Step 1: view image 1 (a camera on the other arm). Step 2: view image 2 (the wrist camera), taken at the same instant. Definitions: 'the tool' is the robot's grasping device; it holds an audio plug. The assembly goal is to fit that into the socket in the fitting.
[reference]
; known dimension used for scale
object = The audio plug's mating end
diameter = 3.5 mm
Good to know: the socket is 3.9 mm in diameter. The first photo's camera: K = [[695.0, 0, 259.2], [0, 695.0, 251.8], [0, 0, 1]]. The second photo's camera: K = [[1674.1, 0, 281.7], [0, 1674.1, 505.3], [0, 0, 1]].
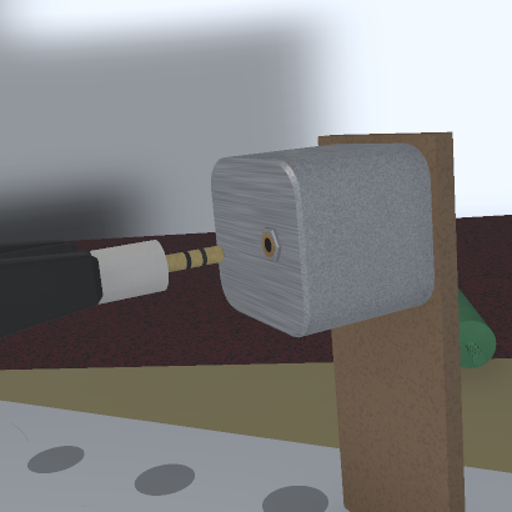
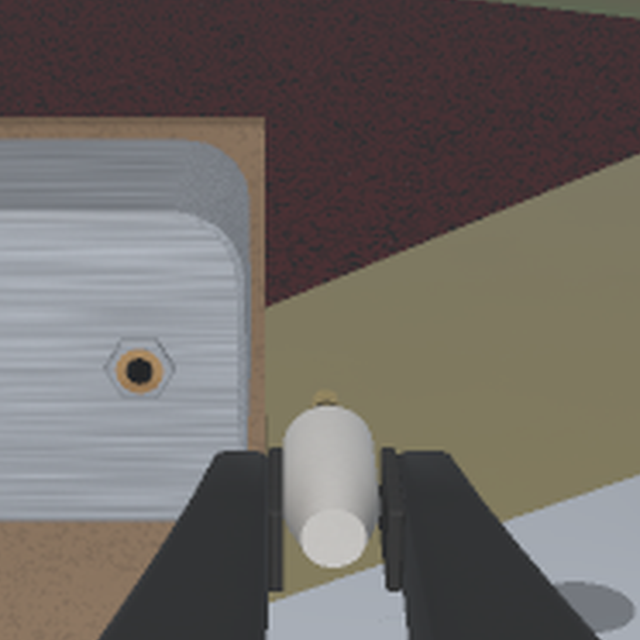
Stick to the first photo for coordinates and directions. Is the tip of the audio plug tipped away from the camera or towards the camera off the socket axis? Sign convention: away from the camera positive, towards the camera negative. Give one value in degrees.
0.0
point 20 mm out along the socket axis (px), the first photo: [197, 258]
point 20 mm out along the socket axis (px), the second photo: [127, 428]
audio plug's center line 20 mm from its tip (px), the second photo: [329, 468]
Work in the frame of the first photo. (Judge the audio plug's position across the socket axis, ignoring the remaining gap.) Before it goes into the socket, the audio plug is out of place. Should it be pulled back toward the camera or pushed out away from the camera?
Pushed out
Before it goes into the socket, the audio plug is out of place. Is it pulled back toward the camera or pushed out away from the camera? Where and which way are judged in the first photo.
Pulled back
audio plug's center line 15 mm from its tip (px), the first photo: [154, 266]
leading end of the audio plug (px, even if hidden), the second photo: [325, 401]
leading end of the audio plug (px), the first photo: [222, 253]
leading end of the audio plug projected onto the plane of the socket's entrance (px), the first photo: [319, 234]
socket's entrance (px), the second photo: [139, 371]
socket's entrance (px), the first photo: [268, 244]
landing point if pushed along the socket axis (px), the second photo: [321, 333]
